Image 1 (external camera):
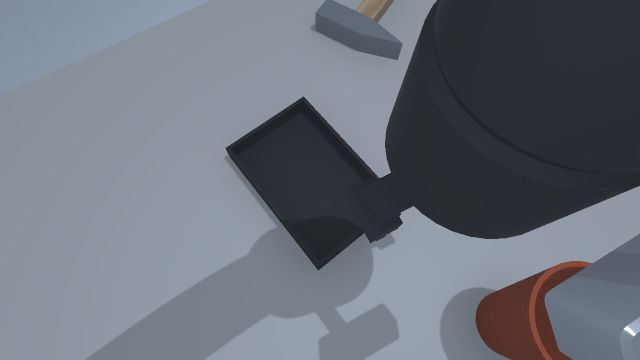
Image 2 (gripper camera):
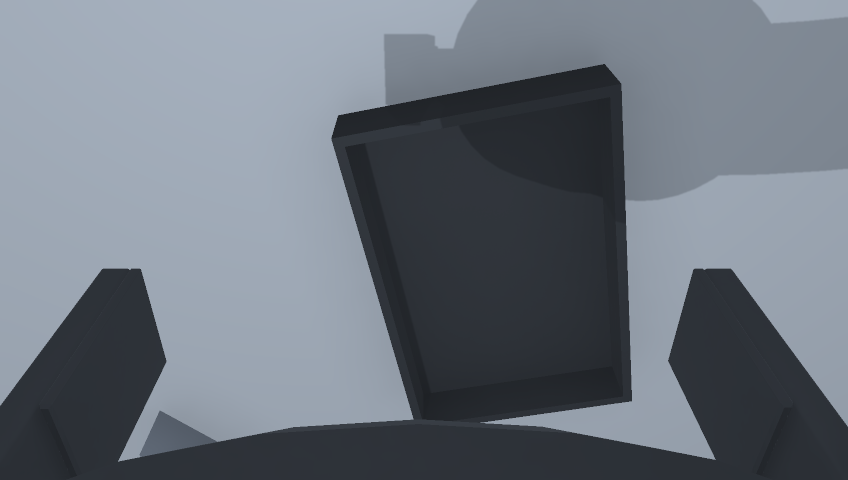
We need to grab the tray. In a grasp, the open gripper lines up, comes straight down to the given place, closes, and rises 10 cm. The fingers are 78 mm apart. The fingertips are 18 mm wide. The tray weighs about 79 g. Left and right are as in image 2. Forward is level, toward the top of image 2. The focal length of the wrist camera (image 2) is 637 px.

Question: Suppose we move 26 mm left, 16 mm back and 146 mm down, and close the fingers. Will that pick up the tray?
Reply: No

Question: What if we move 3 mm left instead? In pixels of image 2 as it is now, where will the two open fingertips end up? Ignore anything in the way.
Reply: [133, 316] and [658, 316]

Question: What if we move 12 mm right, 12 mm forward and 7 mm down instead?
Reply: [237, 225] and [763, 226]

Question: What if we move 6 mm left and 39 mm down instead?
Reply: [190, 194] and [580, 195]

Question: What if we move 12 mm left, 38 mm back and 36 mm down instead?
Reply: [193, 348] and [535, 348]

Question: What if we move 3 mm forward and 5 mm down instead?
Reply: [161, 278] and [672, 278]

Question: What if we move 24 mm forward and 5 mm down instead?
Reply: [126, 152] and [705, 153]
